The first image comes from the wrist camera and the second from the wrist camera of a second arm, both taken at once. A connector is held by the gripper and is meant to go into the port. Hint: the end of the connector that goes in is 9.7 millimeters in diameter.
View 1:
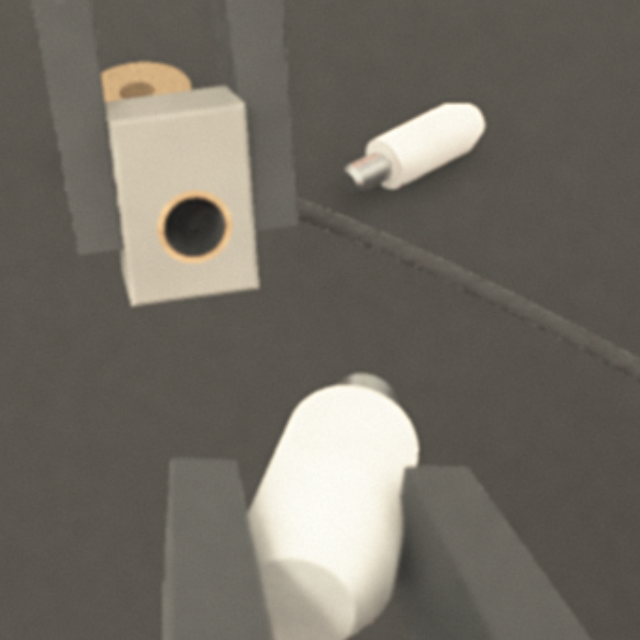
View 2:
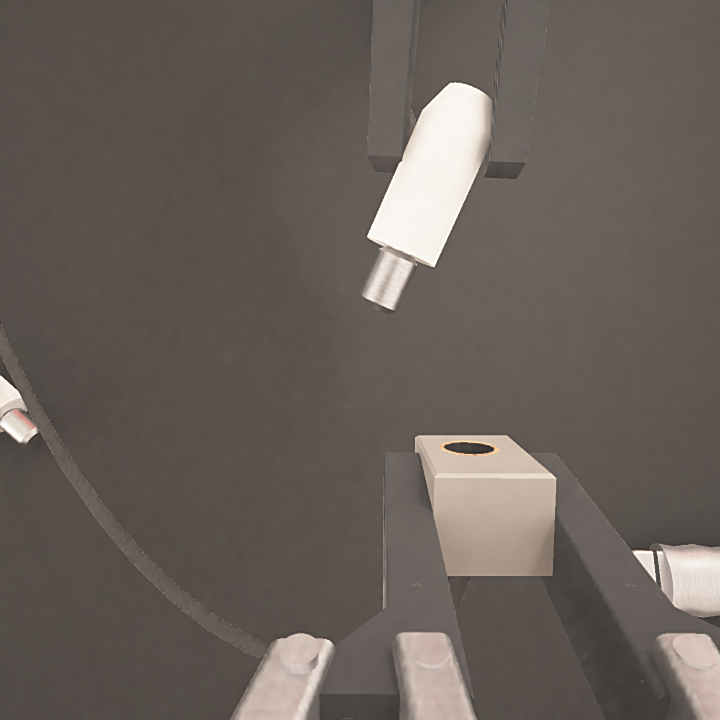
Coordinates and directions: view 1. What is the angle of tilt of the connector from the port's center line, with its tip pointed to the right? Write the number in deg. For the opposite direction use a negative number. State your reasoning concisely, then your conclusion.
Tip at (364, 402)
50 mm back along its center line: (300, 603)
If it were straight, that would be at (515, 621)
The difference has a component of 200.8 px to the left
At about 9.97 px/mm, that's 200.8 / 9.97 = 20.1 mm
Its rear end leans asin(20.1 / 50) = 24° that way, so its tip points to the right
=> 24

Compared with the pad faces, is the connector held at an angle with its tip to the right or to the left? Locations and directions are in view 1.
Right

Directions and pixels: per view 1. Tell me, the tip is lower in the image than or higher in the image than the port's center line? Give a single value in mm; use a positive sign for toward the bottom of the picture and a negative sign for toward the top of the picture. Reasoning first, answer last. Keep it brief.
Tip at (364, 402), port at (194, 227)
Gap along the axis ≈ 27.5 mm
Pushed straight in, it lands at (315, 330)
Its miss has a component of 106.3 px toward the bottom of the picture
Scale that way ≈ 5.92 px/mm
Offset = 106.3 / 5.92 = 18.0 mm
=> 18.0
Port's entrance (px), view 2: (468, 448)
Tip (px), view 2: (375, 308)
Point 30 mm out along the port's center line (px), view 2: (472, 297)
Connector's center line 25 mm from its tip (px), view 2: (421, 206)
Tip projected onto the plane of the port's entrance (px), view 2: (374, 426)

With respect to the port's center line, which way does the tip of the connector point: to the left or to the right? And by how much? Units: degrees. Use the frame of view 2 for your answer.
24° left

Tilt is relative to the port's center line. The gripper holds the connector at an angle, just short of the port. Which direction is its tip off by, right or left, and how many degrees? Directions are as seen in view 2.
Left, 24 degrees
